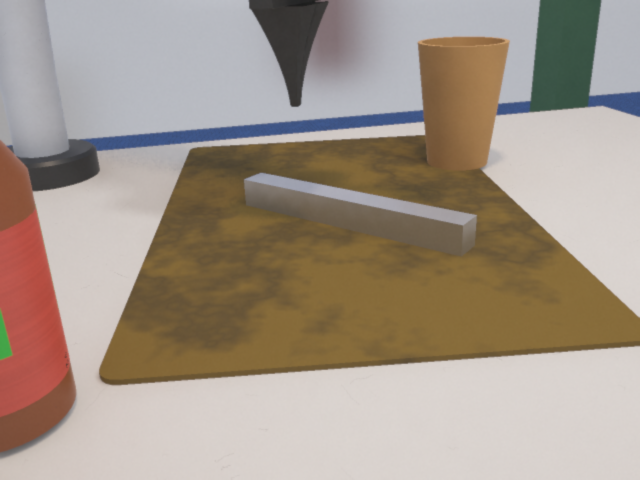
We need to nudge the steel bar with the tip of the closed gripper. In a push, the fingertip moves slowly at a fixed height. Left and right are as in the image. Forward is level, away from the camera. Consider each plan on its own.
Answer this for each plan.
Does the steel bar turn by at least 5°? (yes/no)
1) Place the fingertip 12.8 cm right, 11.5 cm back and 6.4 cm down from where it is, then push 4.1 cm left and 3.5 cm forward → no
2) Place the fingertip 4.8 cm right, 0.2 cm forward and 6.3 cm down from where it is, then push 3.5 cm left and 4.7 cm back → yes
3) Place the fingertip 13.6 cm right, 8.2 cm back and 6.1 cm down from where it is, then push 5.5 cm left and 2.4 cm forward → no
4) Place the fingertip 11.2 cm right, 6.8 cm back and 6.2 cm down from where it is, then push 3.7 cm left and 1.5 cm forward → no
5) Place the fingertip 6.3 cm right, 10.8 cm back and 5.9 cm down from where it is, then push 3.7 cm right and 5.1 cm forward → yes
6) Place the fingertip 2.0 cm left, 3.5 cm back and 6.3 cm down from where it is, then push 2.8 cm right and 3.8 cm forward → yes
